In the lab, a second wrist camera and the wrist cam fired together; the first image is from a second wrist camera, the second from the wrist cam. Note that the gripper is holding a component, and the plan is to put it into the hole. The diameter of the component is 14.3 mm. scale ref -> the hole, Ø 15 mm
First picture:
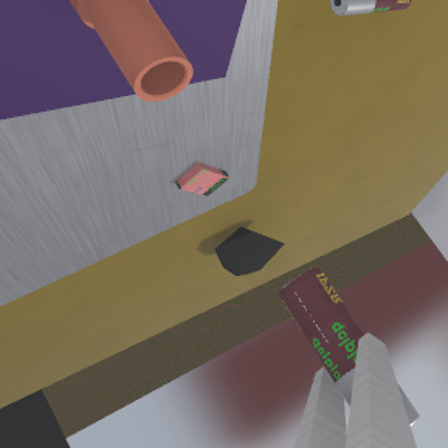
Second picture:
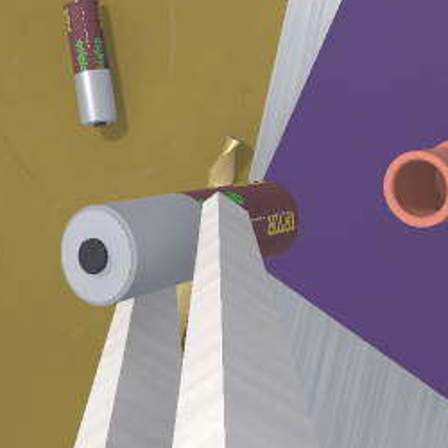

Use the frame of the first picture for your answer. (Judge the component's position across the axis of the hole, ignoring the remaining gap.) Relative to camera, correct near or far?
Near
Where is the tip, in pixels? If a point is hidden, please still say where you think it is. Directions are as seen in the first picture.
(299, 281)
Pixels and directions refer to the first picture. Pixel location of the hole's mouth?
(164, 79)
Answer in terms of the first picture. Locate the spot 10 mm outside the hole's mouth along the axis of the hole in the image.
(179, 102)
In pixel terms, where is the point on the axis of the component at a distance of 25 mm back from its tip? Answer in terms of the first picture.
(347, 353)
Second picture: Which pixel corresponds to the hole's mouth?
(418, 188)
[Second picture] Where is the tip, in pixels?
(266, 218)
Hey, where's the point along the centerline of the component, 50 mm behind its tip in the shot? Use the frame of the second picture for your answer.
(95, 255)
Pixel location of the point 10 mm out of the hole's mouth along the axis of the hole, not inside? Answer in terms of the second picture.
(405, 192)
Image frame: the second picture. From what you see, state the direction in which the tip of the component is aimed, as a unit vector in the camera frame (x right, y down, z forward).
[0.52, 0.10, 0.85]
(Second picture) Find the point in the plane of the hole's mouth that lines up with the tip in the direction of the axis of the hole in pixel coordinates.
(415, 185)
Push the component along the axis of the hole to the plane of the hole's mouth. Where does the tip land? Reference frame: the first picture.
(167, 80)
